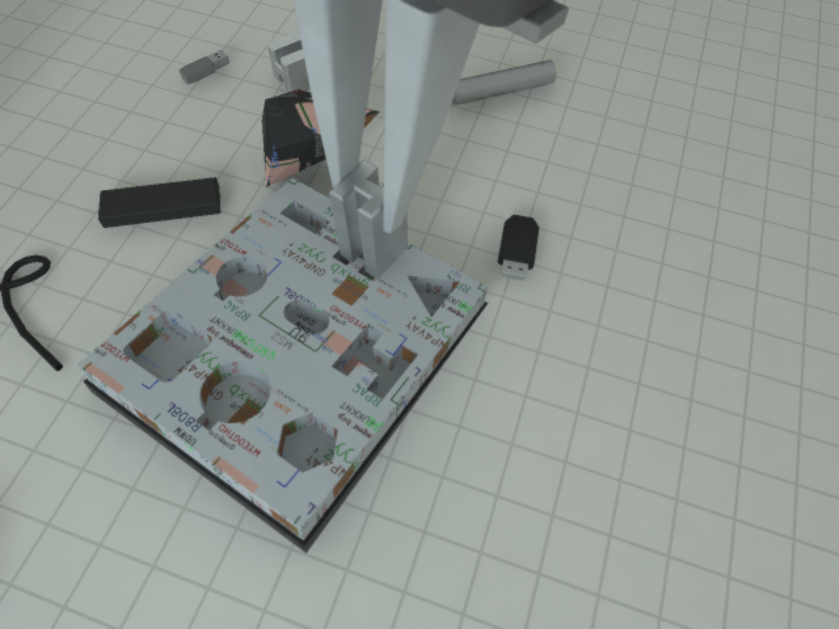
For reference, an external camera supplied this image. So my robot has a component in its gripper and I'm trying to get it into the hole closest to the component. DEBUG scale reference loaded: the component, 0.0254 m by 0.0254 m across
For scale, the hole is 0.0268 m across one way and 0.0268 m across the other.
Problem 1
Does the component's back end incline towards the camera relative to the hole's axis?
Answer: yes
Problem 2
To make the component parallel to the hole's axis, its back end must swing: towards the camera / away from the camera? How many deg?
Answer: away, 5 deg
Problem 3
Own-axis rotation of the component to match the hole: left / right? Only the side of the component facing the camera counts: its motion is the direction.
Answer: right
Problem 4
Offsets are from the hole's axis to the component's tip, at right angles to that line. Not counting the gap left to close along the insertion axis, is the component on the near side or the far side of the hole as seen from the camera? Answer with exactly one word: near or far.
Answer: near
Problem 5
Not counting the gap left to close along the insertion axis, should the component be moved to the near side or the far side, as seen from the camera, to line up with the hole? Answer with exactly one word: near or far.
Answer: far
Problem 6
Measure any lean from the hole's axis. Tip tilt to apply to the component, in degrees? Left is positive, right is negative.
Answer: +4°
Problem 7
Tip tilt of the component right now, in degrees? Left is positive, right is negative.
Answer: -4°
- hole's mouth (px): [367, 252]
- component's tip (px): [374, 252]
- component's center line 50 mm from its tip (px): [368, 191]
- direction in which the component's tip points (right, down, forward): [0.00, 0.48, 0.88]
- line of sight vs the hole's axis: 39 deg
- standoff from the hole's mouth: 2.6 mm
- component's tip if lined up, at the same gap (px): [367, 249]
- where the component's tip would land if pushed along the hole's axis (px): [374, 255]
